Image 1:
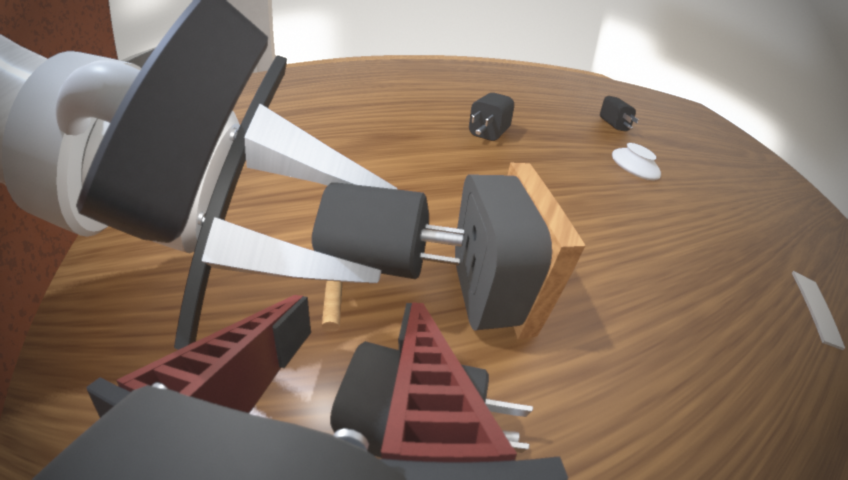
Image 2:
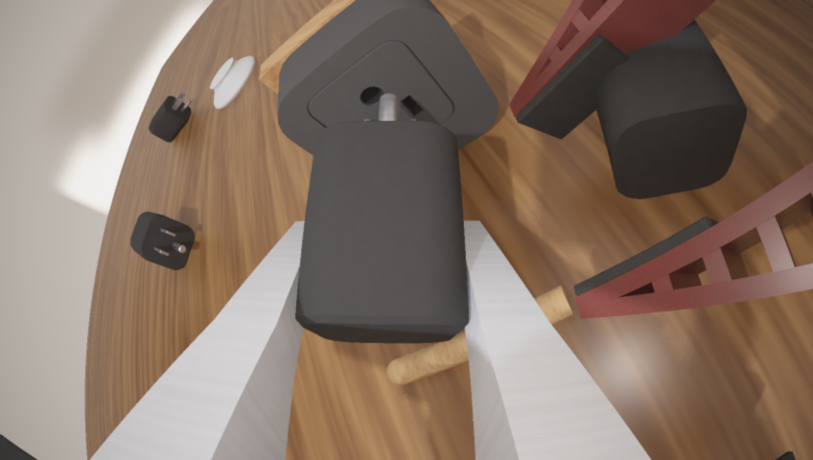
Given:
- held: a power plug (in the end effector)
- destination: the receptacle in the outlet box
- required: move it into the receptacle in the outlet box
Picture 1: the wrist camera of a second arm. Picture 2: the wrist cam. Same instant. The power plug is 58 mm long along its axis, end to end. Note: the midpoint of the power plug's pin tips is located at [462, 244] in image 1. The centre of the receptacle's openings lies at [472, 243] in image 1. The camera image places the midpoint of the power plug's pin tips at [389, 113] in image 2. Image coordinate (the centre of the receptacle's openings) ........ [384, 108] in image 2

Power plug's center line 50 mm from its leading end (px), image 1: [347, 227]
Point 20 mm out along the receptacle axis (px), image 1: [424, 245]
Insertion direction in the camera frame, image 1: [0.99, -0.03, 0.12]
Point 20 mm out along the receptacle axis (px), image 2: [400, 156]
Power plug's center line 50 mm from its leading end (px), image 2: [385, 299]
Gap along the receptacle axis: 4.4 mm
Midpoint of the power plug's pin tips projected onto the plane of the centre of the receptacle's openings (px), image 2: [386, 103]
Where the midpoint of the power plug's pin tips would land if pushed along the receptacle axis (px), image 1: [473, 244]

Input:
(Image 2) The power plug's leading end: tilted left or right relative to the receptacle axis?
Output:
Right

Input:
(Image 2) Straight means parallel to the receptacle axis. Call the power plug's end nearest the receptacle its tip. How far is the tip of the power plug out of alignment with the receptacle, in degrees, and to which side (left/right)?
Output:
15 degrees, right

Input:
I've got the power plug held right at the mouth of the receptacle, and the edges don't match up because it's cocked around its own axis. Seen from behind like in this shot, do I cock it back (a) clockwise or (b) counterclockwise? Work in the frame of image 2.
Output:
b

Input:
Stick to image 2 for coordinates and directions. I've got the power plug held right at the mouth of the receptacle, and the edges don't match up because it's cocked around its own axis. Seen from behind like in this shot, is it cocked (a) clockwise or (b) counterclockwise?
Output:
a

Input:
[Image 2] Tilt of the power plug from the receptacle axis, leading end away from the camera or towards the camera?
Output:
Towards

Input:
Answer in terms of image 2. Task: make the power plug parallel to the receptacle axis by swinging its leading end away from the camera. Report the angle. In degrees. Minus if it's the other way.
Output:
8

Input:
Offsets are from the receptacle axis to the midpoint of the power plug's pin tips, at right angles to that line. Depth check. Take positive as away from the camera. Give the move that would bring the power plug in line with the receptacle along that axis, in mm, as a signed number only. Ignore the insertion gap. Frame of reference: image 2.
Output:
+1.4

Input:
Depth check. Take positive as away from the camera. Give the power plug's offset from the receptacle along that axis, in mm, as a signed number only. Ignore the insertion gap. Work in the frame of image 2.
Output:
-1.4
